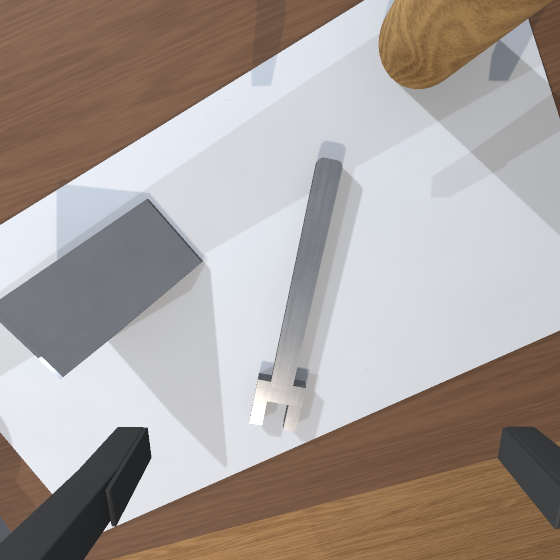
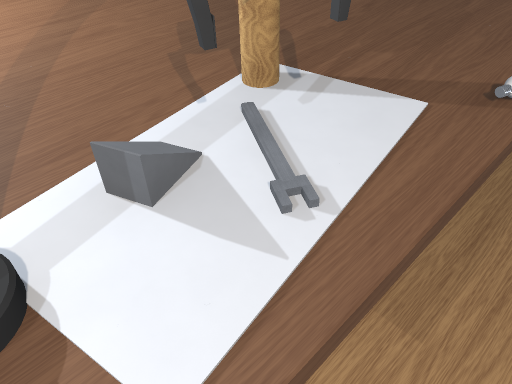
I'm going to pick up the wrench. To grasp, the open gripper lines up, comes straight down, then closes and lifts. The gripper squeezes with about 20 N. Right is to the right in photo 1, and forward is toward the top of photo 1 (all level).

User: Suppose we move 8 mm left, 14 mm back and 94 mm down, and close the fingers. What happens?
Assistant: The fingers miss it, and close on air.

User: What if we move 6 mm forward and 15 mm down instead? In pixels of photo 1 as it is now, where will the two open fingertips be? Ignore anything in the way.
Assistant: [166, 396] and [474, 395]

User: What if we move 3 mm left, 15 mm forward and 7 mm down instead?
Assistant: [144, 384] and [482, 383]

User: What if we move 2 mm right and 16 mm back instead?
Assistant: [162, 488] and [498, 489]

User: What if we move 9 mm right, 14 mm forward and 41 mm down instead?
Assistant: [209, 339] and [464, 338]

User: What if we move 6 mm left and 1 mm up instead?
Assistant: [126, 445] and [479, 445]

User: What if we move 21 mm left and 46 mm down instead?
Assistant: [142, 365] and [380, 364]

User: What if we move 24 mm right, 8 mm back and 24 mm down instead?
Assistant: [243, 413] and [522, 413]

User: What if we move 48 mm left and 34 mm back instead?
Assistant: [11, 531] and [328, 533]
